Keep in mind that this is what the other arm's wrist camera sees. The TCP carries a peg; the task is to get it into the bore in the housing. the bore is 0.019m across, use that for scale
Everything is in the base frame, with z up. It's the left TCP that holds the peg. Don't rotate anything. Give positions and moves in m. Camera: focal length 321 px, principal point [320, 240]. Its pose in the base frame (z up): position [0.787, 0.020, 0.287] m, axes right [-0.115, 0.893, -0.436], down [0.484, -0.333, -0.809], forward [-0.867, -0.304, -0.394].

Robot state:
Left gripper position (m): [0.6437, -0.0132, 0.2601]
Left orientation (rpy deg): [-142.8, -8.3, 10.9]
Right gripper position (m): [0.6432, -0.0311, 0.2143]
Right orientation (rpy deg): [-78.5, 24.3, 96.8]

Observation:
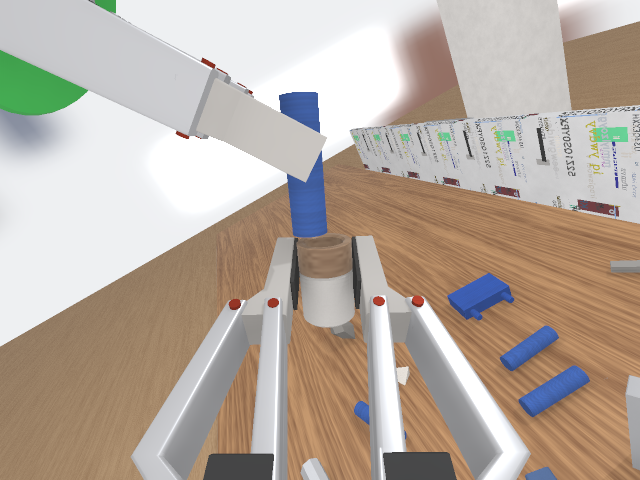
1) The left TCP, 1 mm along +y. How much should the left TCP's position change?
[0.0000, 0.0010, 0.0000]
